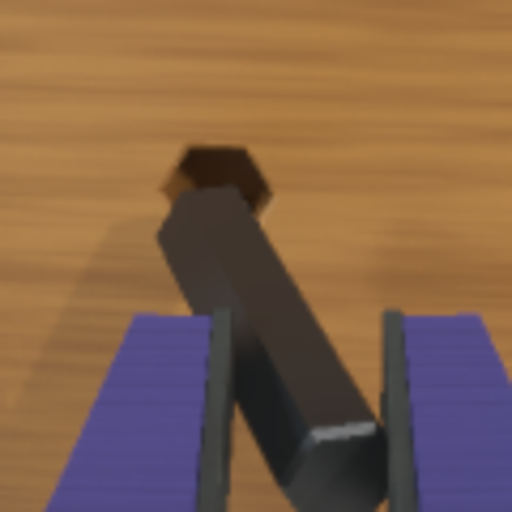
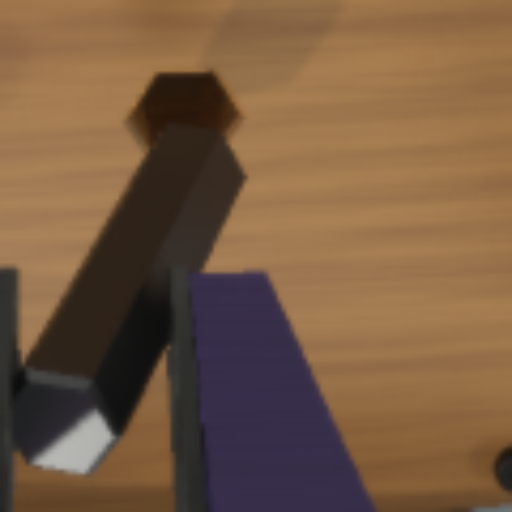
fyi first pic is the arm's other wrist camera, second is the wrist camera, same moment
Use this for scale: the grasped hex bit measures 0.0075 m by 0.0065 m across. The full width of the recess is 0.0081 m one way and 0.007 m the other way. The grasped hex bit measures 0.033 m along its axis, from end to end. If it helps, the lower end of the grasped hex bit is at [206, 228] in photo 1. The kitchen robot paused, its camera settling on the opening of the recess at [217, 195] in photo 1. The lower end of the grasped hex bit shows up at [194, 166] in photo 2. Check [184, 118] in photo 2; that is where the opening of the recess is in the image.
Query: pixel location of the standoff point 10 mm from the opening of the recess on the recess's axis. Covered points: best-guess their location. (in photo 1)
[197, 248]
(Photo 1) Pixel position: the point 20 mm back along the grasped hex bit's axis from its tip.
[283, 368]
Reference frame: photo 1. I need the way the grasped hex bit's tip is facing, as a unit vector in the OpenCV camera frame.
[-0.27, -0.36, 0.89]
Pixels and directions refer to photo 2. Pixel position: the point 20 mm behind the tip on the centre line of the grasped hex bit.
[118, 312]
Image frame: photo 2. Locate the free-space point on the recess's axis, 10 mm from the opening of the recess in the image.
[203, 192]
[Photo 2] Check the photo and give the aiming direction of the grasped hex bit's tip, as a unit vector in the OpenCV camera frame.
[0.27, -0.39, 0.88]
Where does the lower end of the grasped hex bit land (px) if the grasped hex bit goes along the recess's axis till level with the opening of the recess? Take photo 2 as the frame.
[182, 119]
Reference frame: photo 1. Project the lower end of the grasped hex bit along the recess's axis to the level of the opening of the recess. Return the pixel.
[219, 194]
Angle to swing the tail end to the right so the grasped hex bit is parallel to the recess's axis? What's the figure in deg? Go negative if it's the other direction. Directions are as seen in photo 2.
+19.6
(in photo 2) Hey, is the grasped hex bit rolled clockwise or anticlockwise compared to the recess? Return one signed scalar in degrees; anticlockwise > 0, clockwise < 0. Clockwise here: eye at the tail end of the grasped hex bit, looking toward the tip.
0.0
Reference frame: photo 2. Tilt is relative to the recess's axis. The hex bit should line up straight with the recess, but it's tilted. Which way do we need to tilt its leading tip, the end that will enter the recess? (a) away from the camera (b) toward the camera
b
